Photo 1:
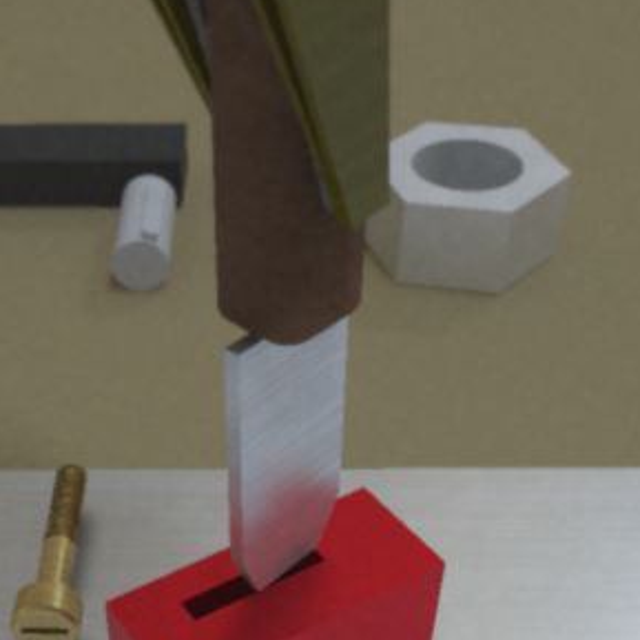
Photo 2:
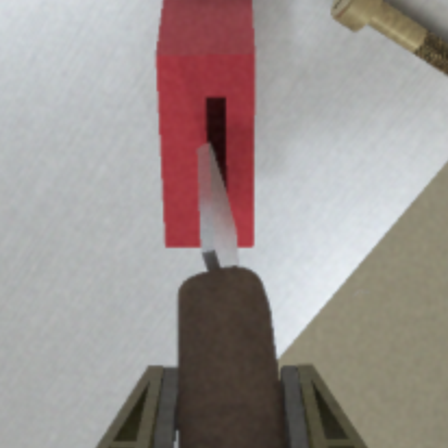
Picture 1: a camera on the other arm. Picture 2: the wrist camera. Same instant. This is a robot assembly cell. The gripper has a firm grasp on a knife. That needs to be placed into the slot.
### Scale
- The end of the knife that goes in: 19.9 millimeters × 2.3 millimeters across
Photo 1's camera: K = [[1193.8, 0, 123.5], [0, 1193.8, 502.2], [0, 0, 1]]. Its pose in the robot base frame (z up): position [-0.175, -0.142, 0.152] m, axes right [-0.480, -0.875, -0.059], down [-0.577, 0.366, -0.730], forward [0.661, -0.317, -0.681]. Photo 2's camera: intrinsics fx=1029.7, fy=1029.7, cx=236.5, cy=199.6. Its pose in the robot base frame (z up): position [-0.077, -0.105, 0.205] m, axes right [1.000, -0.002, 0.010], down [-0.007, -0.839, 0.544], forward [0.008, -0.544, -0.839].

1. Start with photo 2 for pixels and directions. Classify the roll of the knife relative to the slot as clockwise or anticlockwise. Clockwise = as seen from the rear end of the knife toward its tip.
Anticlockwise
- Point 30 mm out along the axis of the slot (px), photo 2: (215, 232)
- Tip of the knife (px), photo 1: (285, 566)
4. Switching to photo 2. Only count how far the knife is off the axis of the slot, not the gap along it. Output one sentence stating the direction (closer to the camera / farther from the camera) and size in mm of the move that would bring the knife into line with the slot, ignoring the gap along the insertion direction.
Move it 5 mm closer to the camera.
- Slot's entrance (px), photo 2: (216, 145)
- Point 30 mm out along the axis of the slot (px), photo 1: (257, 413)
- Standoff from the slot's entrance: 0 mm
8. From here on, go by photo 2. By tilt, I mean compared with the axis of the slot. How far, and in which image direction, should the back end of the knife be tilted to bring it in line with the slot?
2° to the left
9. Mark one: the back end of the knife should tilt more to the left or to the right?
left
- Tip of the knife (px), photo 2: (215, 169)
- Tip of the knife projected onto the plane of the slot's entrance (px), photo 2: (215, 168)
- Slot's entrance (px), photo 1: (253, 581)
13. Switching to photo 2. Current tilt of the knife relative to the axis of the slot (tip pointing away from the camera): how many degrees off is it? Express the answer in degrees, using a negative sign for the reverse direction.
0
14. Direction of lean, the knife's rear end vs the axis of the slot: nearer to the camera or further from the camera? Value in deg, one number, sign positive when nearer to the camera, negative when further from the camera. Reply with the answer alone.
0
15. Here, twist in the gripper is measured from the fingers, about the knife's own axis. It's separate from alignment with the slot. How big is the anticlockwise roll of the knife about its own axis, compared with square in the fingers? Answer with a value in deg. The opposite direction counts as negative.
15
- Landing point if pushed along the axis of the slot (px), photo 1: (285, 567)
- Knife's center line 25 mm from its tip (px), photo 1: (287, 425)
